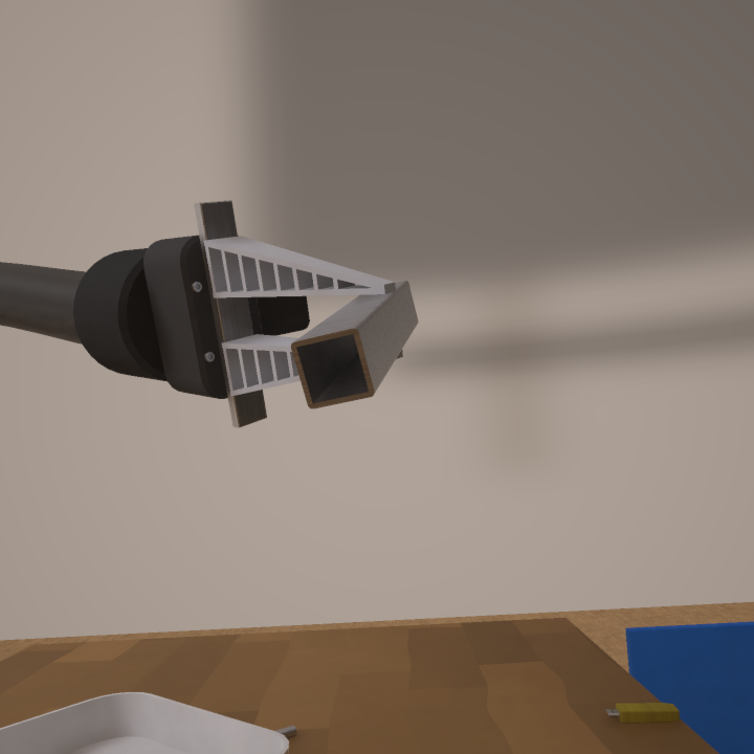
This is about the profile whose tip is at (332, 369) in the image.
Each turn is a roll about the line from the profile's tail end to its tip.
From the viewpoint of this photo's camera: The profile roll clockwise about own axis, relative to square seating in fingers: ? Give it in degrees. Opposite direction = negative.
-8
